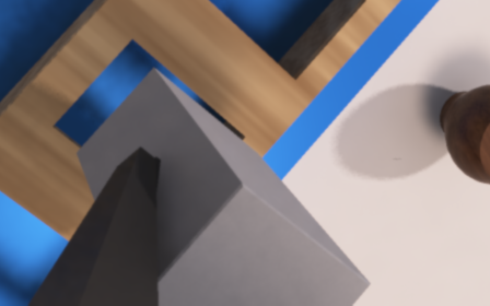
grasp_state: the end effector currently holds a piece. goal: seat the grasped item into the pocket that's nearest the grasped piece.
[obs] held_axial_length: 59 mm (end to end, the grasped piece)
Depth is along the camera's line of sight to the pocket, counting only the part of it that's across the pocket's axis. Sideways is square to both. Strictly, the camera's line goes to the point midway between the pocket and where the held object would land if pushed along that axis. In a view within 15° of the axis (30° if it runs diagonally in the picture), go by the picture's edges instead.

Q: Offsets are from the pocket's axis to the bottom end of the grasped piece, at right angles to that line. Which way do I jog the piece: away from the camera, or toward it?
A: away

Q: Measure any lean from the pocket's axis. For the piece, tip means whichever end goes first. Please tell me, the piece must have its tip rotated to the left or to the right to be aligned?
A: To the right.

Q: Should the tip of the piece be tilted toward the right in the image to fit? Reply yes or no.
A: yes

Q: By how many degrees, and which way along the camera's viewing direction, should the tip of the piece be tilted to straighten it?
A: 10° away from the camera

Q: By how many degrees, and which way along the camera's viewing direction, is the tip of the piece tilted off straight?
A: 10° toward the camera

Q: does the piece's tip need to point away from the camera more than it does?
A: yes

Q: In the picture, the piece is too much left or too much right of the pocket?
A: Too much right

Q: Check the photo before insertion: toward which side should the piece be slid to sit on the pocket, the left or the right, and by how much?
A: The left, 2.5 mm

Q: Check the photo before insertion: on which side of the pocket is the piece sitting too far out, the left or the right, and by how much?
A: The right, 2.5 mm
